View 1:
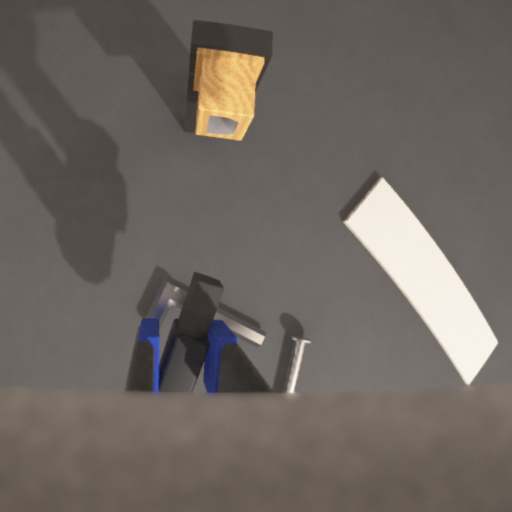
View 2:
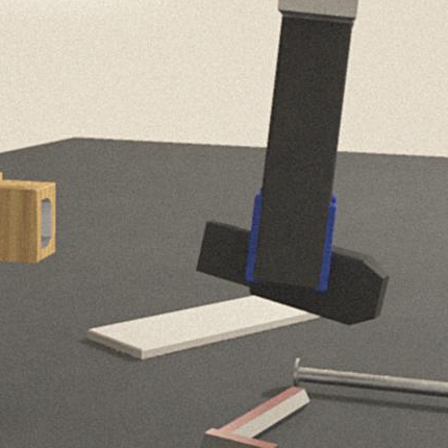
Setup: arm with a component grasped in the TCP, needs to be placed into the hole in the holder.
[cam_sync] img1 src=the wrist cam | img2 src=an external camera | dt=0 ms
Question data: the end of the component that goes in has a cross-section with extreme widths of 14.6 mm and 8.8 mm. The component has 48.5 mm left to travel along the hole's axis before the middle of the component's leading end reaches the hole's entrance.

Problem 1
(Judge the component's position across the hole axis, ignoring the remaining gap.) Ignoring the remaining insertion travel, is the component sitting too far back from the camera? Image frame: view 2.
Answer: Yes.
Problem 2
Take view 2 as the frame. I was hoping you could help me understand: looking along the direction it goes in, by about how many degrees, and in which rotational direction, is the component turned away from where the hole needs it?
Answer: 3° clockwise
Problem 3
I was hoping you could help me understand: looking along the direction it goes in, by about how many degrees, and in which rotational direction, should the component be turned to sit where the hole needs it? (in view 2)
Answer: 3° counterclockwise
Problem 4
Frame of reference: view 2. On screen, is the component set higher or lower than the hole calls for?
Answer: lower
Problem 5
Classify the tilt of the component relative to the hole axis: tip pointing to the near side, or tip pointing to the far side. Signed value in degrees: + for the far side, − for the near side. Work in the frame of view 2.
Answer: 9
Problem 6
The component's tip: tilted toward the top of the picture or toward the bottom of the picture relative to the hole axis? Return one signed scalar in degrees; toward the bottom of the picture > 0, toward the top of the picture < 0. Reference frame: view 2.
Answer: -12
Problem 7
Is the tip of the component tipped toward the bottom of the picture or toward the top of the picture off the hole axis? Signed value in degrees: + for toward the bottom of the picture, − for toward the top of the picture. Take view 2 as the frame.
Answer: -12
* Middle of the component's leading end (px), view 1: (209, 279)
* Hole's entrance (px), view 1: (222, 126)
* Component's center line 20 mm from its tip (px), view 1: (188, 338)
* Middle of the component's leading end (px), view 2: (206, 244)
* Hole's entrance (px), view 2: (46, 222)
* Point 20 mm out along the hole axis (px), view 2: (110, 226)
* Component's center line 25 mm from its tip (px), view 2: (286, 268)
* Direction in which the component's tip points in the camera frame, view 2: [-0.89, -0.23, 0.38]
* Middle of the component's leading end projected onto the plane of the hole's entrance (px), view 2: (47, 234)
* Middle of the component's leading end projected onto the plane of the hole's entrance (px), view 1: (223, 130)
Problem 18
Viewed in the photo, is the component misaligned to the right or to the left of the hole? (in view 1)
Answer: Right
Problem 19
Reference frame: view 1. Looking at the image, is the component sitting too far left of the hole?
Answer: No
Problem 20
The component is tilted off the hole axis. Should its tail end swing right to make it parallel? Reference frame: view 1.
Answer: Yes
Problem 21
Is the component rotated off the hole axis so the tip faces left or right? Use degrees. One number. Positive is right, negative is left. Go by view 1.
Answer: 12
